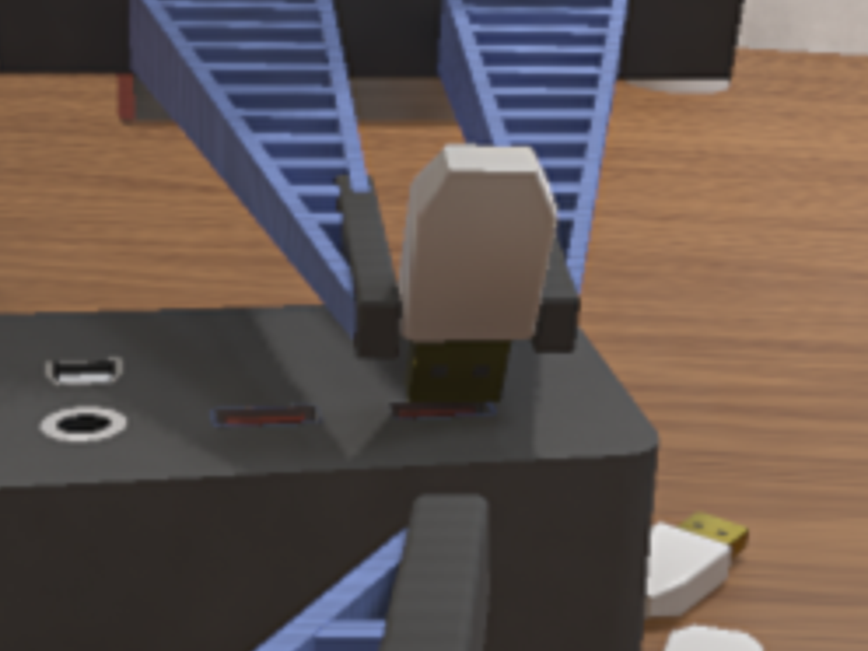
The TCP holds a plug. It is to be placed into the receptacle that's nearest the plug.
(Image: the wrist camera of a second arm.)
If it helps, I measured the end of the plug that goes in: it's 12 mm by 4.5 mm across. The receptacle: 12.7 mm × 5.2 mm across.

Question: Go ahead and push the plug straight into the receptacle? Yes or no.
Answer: No. Swing the plug's tail end 5° to the left and 21° further from the camera, pivoting on its tip. Shift the plug 1 mm to the left. Then guide it straight in.

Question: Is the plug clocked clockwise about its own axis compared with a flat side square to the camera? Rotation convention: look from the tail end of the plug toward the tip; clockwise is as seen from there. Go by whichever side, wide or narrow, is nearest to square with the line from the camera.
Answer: No

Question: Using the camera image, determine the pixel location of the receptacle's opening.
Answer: [440, 408]

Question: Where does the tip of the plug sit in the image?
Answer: [452, 391]

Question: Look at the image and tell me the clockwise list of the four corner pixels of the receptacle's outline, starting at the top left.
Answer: [388, 402], [485, 398], [493, 414], [394, 418]

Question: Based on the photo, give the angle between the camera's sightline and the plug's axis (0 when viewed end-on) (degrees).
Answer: 47

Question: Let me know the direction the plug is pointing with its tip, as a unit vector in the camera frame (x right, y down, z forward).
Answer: [-0.16, 0.75, 0.64]

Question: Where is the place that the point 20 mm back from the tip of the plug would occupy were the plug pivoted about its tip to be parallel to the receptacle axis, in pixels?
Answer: [458, 241]

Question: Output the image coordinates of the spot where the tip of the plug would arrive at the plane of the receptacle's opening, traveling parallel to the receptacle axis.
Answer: [451, 408]
